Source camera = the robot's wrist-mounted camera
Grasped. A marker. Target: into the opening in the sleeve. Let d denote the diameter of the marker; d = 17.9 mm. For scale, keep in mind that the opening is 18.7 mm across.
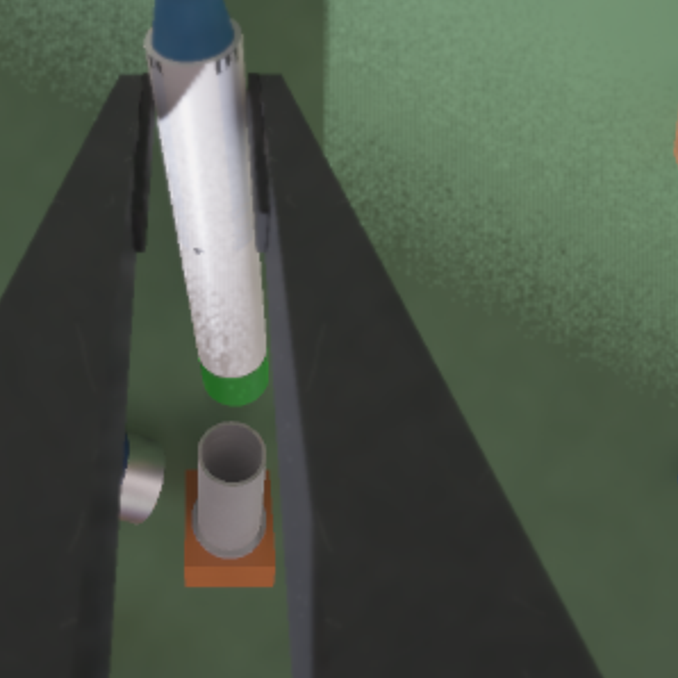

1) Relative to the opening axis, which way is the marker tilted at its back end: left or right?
Left

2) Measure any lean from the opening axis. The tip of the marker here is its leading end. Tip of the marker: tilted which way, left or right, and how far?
5° to the right

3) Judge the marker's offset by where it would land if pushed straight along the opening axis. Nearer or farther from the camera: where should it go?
farther

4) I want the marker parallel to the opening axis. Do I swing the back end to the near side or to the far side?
Far side

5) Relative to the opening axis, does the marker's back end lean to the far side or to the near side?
Near side

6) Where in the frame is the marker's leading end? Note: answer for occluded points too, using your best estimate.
(236, 378)

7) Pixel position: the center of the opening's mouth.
(232, 452)

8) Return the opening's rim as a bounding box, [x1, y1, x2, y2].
[201, 425, 262, 482]

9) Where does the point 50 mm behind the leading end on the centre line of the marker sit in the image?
(220, 258)

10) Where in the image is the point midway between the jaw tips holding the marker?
(200, 91)

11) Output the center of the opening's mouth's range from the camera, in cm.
27.4 cm

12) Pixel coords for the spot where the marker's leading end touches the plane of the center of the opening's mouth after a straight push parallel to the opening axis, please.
(232, 456)
